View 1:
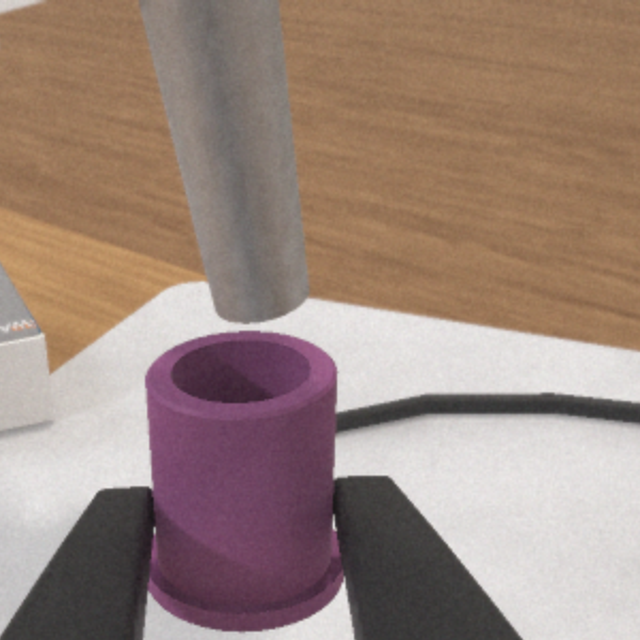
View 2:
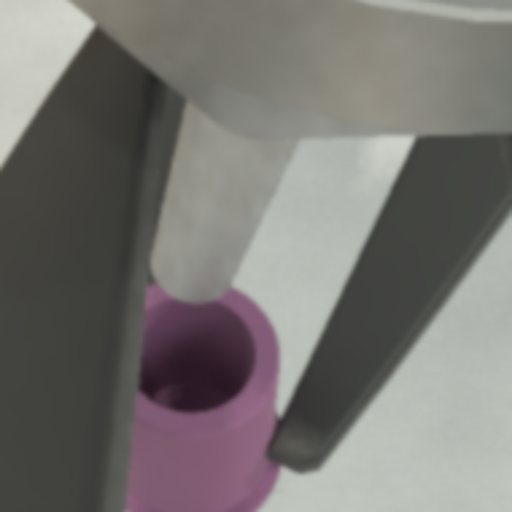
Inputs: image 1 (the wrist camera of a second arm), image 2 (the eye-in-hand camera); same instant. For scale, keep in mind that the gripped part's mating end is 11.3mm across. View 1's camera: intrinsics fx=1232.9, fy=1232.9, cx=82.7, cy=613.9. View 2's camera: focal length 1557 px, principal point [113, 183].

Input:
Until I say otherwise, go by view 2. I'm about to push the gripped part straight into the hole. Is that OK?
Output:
No. Swing the gripped part's tail end 10.0° to the left, pivoting on its leading end. Move the gripped part 5 mm toward the viewer. Then push it straight in.
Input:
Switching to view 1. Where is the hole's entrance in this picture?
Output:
[240, 370]
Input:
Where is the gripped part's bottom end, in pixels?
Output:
[261, 298]
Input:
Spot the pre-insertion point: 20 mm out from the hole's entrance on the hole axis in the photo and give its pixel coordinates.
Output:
[236, 174]
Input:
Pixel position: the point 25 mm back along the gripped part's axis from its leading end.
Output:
[213, 26]
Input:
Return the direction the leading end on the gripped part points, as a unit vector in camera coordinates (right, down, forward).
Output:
[0.25, 0.73, 0.64]
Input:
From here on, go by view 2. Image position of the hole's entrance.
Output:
[190, 353]
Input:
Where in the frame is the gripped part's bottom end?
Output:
[193, 265]
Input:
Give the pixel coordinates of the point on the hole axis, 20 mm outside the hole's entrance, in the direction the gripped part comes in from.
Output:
[190, 259]
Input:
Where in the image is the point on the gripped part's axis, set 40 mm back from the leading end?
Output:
[276, 26]
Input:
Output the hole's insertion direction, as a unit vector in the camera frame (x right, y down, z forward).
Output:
[0.04, 0.55, 0.83]
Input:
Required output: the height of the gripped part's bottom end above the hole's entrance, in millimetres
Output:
10 mm
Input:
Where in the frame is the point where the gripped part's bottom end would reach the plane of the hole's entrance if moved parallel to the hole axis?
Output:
[193, 310]
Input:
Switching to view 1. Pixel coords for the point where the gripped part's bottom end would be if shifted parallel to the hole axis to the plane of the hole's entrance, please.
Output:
[262, 391]
